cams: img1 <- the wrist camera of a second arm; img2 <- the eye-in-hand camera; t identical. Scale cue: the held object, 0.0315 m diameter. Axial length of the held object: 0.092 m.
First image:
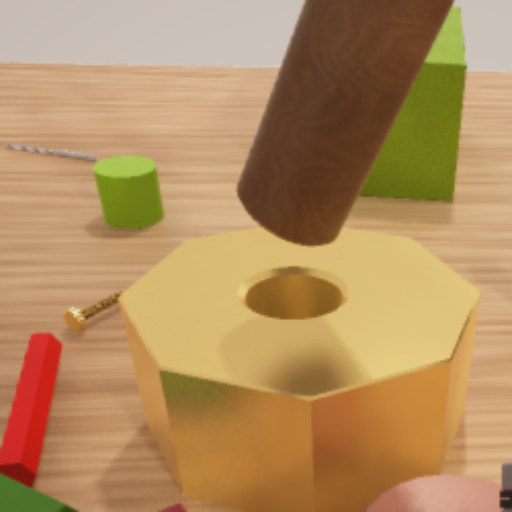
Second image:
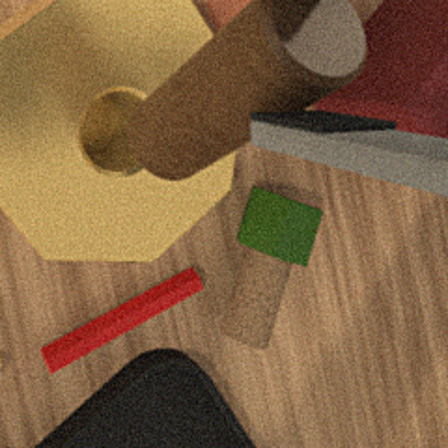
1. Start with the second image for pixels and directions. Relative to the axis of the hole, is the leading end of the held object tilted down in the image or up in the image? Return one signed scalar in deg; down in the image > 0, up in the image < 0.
24
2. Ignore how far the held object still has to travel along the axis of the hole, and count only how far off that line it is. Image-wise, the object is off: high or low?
High
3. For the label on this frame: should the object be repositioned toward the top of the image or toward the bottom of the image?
Bottom
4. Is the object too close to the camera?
No.
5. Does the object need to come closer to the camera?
Yes.
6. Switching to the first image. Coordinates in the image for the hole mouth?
(294, 291)
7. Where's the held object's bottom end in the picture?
(286, 215)
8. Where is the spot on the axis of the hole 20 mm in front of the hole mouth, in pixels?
(291, 231)
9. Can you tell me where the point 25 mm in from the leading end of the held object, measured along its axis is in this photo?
(320, 136)
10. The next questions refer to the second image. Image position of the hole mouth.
(121, 131)
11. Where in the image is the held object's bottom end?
(167, 138)
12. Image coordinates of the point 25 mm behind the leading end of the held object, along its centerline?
(198, 115)
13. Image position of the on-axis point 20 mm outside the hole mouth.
(141, 138)
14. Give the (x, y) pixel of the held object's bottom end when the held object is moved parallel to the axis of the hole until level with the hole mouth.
(137, 129)
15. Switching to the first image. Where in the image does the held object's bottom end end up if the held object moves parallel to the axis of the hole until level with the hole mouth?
(291, 301)
